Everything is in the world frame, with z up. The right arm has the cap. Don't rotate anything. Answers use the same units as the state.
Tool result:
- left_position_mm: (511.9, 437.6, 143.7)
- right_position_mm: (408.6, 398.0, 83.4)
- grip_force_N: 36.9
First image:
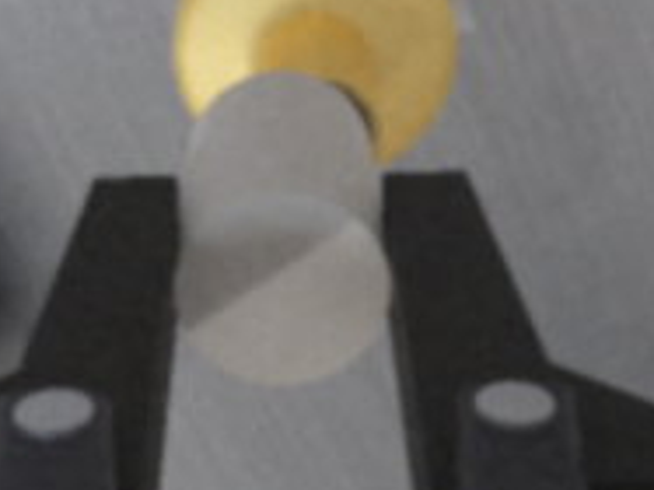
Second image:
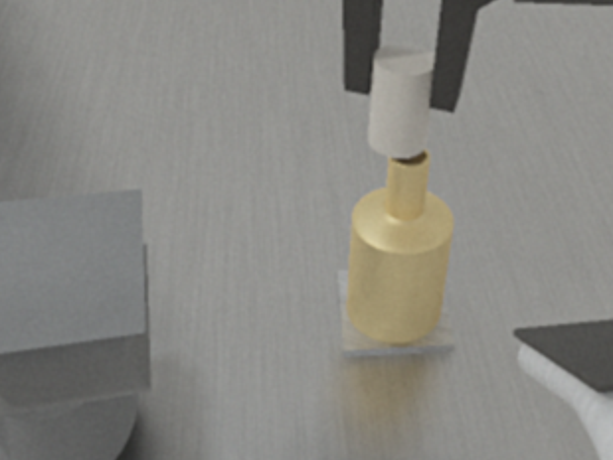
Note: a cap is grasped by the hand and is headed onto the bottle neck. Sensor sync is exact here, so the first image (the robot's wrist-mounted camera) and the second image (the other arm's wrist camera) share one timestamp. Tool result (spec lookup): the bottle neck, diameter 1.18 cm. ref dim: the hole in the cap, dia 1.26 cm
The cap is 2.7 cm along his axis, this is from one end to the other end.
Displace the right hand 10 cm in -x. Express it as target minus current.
(-100.0, 0.0, 0.0)
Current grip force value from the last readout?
36.9 N
